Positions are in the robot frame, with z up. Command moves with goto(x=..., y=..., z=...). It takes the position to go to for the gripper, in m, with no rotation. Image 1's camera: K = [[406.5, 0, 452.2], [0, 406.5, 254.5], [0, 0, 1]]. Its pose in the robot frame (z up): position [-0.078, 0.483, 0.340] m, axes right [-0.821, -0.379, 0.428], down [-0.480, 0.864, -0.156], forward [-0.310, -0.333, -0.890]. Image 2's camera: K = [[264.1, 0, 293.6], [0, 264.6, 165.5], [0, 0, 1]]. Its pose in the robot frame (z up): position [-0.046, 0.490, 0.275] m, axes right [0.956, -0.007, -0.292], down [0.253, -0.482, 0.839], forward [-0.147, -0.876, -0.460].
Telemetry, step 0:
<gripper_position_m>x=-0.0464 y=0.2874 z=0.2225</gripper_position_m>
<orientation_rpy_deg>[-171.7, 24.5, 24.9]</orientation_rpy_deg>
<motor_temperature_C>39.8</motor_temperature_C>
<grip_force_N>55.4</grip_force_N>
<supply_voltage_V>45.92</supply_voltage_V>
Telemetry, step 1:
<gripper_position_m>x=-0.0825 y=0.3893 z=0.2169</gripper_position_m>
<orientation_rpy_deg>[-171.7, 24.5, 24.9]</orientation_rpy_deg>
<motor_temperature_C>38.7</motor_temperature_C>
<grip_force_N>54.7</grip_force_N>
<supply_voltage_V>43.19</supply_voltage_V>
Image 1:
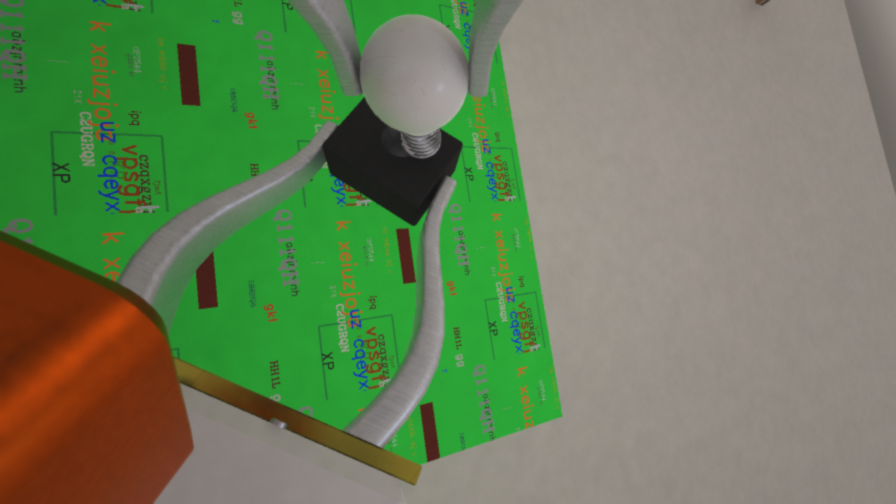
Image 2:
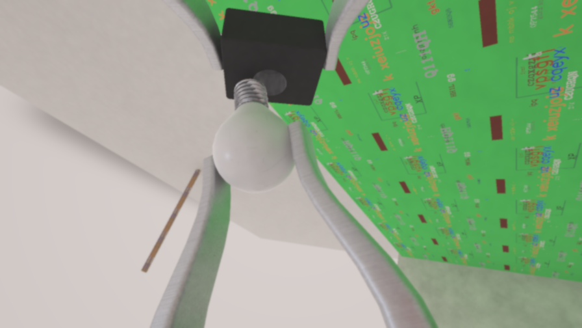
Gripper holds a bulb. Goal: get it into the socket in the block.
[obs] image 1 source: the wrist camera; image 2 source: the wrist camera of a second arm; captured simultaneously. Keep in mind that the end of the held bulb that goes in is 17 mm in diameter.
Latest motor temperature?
38.7 C

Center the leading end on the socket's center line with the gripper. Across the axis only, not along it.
goto(x=-0.0732, y=0.3875, z=0.2138)
